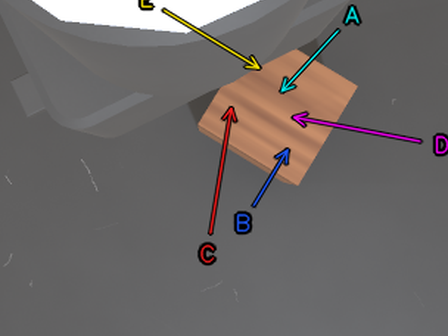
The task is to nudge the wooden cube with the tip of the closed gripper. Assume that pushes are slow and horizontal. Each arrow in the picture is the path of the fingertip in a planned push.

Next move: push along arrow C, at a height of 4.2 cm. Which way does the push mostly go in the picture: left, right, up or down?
up

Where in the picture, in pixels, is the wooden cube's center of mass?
(271, 110)

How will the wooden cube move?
It slides, and turns clockwise by about 30° (seen from above).
